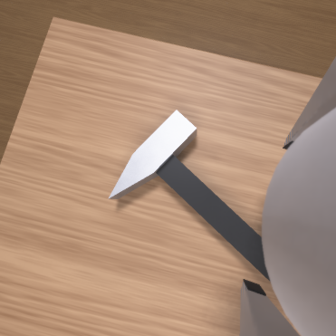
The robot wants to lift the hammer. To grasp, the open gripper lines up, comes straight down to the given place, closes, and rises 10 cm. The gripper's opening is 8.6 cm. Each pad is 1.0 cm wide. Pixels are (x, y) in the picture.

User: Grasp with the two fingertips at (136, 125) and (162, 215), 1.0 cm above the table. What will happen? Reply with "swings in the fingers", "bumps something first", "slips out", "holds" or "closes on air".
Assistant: holds
